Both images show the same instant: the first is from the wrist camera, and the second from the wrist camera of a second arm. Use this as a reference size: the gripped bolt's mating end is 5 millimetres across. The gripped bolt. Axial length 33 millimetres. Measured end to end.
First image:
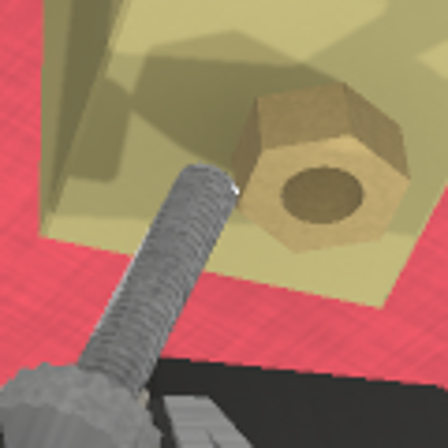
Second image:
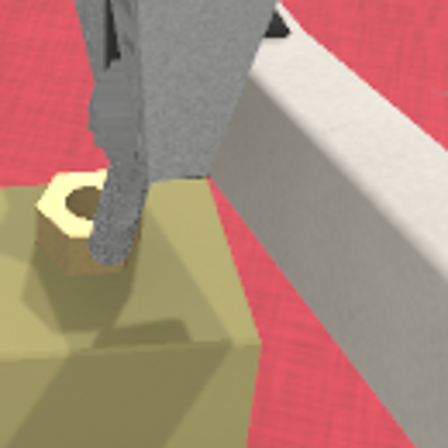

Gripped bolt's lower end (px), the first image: (208, 186)
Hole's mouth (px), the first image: (322, 195)
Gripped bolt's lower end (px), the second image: (108, 247)
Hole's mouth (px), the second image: (90, 202)
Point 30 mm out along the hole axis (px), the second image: (101, 1)
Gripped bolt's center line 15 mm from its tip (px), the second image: (126, 185)
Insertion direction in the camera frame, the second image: [0.03, 0.81, 0.58]
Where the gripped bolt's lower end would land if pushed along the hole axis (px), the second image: (107, 252)
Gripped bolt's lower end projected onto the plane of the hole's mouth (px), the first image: (207, 178)

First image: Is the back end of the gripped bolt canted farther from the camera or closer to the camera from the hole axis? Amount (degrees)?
6.0° closer

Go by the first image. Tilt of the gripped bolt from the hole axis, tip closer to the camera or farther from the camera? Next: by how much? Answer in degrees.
6.0° farther

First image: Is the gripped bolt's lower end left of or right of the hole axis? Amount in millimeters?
8.5 mm left

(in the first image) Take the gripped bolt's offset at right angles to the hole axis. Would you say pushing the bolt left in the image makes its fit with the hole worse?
Yes

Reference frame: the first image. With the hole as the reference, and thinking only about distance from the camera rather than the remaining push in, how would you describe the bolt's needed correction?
Further from the camera

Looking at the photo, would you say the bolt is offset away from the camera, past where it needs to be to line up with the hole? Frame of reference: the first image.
No
